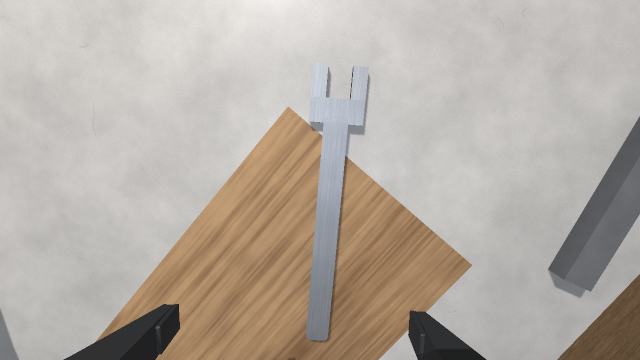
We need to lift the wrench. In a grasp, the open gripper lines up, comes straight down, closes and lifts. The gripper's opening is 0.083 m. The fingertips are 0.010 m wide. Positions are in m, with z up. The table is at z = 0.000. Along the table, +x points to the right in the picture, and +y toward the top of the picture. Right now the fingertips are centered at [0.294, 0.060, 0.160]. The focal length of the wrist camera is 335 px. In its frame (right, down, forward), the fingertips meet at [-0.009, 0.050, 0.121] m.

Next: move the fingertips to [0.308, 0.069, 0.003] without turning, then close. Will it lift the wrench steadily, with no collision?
Yes

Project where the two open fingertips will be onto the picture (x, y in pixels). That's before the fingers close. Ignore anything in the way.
[278, 198] and [379, 200]

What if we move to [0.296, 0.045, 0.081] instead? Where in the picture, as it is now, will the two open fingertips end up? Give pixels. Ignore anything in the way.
[241, 264] and [378, 268]

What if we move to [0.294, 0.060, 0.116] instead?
[218, 265] and [386, 270]

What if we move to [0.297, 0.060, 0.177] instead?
[168, 345] and [432, 353]

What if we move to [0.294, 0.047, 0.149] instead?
[193, 329] and [400, 335]

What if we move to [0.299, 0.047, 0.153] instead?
[203, 336] and [417, 342]
